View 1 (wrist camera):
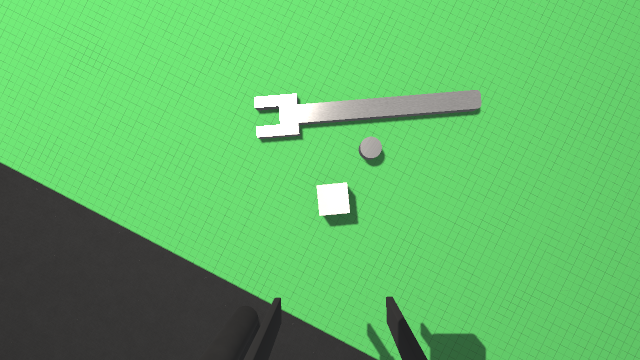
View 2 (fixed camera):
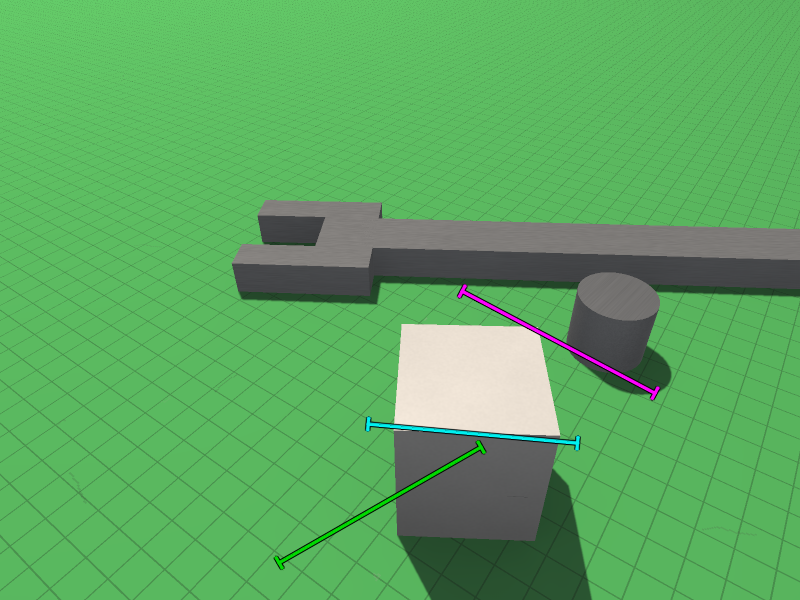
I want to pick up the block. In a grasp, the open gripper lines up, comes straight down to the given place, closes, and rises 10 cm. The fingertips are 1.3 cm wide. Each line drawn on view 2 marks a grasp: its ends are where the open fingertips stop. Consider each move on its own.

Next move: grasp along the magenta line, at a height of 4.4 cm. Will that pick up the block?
No

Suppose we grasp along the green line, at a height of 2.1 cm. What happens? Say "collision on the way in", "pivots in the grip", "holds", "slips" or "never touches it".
collision on the way in
